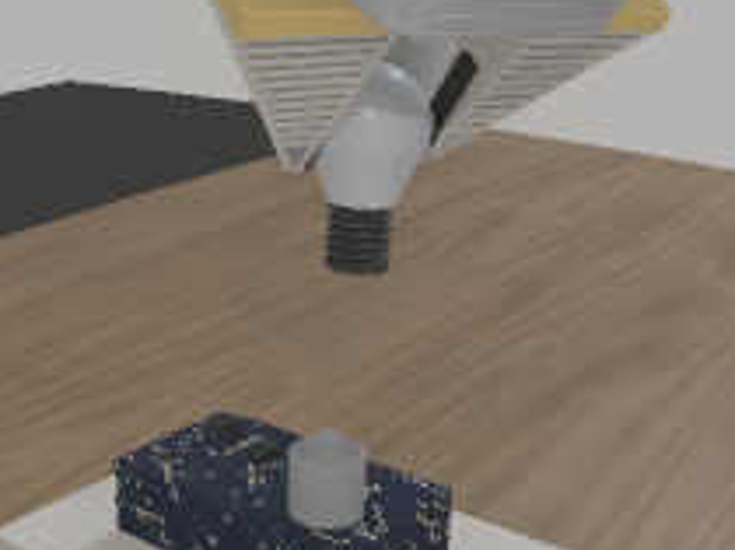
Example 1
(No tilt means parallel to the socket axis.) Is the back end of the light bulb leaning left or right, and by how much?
Right, 2.5°

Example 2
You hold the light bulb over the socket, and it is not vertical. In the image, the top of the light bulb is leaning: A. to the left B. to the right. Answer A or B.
B

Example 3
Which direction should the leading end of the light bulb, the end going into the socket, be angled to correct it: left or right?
right

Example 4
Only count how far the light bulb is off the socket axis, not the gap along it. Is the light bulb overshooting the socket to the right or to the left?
right

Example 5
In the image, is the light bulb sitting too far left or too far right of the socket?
Right

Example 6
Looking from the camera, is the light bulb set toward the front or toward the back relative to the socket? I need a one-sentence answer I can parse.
It is set toward the front.

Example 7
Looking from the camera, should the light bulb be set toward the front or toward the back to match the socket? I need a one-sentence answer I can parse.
It should be set toward the back.

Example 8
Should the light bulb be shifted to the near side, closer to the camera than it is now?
No
